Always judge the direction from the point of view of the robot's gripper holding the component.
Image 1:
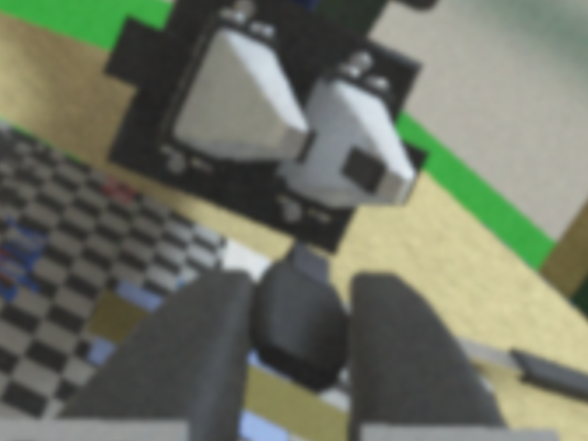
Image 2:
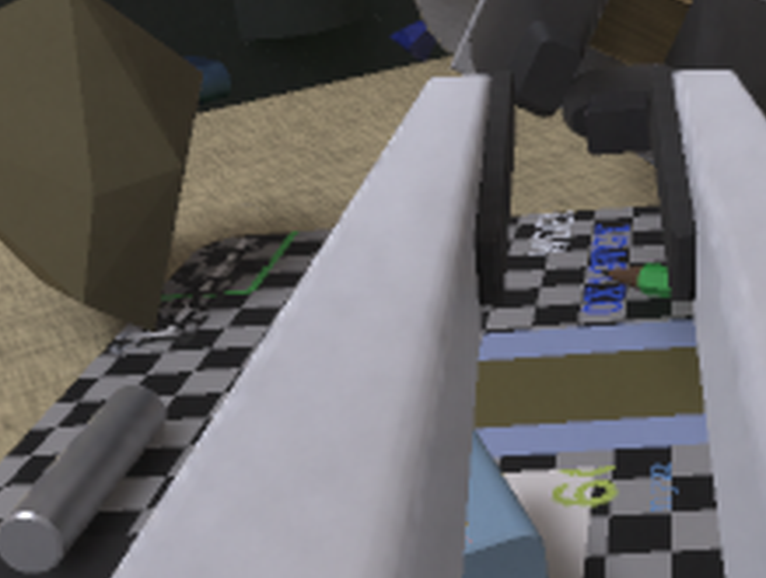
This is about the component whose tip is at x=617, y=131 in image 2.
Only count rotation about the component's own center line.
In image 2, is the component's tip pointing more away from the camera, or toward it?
Toward
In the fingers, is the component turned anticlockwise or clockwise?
Clockwise
